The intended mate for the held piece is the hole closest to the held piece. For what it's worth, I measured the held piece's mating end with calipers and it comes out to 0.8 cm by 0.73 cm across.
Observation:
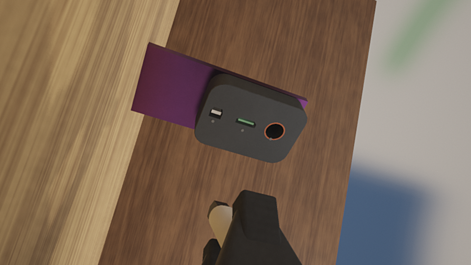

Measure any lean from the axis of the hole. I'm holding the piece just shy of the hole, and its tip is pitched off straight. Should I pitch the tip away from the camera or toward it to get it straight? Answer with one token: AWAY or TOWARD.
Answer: TOWARD
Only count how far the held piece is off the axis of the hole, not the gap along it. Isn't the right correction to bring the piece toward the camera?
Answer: No
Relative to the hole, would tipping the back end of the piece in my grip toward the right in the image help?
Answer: No
